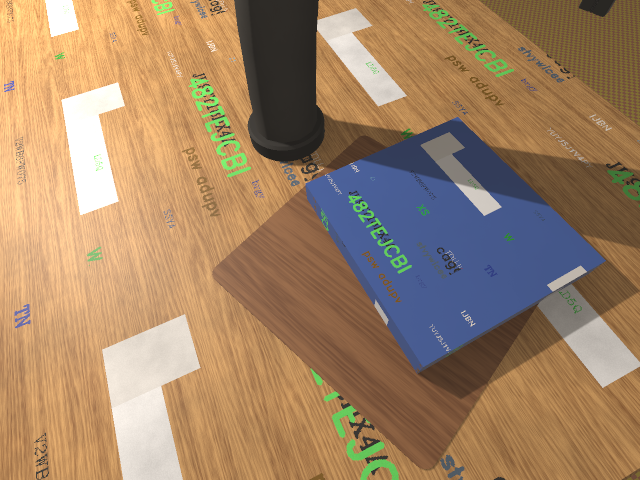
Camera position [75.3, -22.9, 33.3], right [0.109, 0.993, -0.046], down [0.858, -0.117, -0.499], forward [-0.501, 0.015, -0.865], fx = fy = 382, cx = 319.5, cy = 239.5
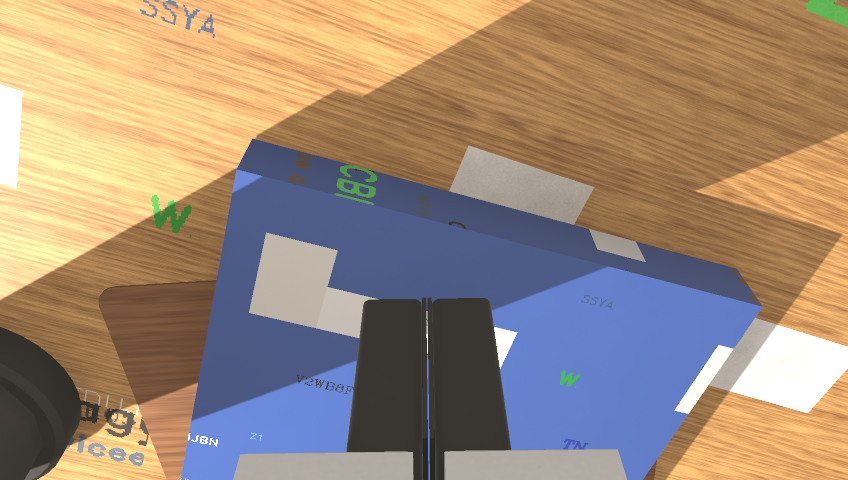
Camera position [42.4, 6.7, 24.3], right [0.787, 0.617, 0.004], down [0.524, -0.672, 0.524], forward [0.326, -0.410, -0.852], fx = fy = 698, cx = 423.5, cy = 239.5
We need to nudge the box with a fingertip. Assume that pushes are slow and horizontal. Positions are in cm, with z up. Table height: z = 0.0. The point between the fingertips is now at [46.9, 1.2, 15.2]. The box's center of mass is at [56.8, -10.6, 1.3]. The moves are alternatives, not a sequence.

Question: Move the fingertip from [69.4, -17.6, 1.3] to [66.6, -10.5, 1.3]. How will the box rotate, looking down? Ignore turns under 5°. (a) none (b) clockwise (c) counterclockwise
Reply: c

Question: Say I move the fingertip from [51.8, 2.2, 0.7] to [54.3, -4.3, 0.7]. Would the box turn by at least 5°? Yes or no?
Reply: No

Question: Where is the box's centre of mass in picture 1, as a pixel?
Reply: [440, 226]
